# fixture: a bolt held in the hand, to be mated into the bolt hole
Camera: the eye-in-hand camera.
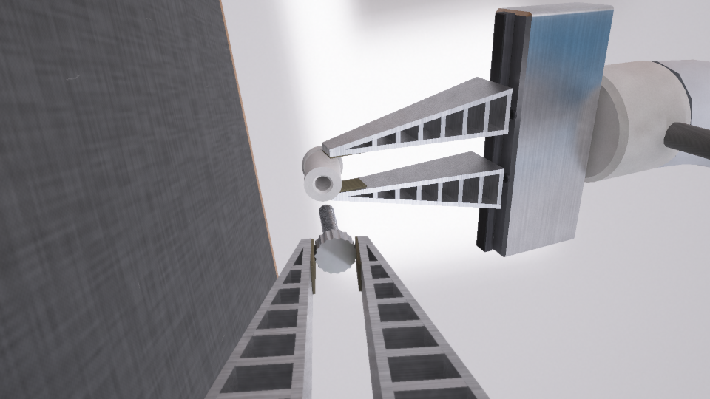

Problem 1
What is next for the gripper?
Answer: Swing the bolt's tail end 5 deg left, pivoting on its leading end. Shift the bolt 1 mm left and 1 mm to the near side. Then slide it straight in.
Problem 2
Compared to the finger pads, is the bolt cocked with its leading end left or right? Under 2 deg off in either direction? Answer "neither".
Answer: left
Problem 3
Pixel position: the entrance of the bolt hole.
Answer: (322, 184)
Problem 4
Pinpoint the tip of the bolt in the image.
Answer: (326, 210)
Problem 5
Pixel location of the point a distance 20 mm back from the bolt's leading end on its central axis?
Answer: (331, 236)
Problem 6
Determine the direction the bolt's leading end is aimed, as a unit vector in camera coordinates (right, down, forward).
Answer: [-0.14, -0.43, 0.89]
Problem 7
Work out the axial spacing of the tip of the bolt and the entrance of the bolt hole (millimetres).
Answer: 24
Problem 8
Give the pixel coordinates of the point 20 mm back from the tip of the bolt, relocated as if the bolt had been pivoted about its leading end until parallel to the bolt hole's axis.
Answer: (326, 235)
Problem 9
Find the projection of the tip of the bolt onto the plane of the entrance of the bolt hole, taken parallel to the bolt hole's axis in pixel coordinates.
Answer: (325, 185)
